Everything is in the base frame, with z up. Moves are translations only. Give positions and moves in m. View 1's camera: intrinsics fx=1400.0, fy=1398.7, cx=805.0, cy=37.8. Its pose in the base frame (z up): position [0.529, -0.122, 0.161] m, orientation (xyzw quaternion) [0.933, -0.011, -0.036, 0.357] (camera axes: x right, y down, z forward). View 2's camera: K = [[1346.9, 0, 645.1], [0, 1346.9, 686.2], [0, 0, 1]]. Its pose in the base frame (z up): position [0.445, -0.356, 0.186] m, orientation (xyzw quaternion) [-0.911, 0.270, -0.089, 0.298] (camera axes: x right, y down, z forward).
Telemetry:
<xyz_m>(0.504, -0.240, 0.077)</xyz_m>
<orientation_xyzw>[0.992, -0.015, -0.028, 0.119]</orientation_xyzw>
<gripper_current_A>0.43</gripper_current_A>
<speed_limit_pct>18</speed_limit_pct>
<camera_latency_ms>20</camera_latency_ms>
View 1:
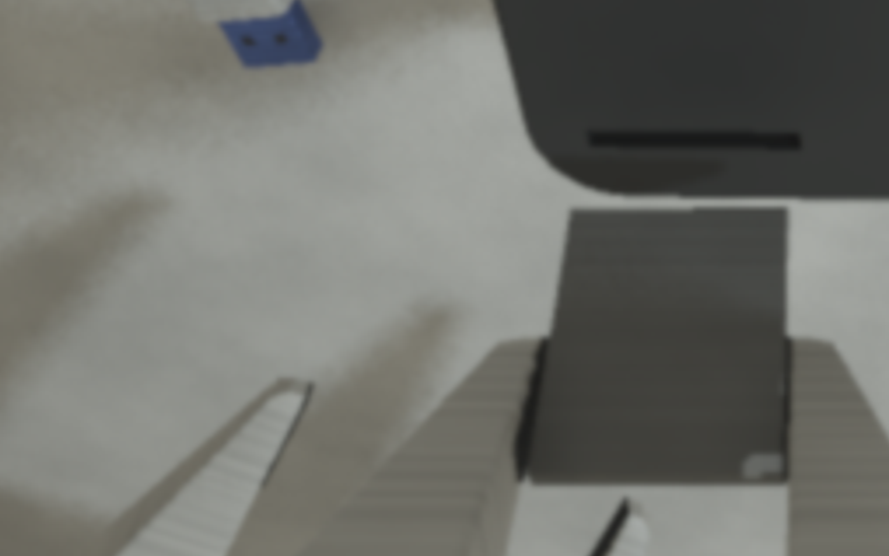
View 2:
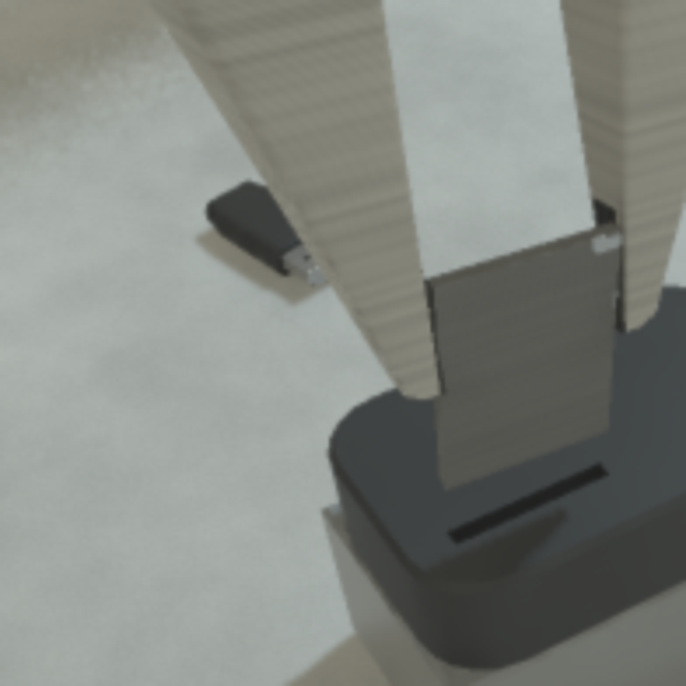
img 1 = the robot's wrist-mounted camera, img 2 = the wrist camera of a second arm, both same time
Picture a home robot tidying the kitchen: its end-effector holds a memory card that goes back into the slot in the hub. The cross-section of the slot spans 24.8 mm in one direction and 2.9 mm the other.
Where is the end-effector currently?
(0.504, -0.240, 0.077)
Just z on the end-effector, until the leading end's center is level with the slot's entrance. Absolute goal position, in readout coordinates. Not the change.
(0.504, -0.240, 0.067)
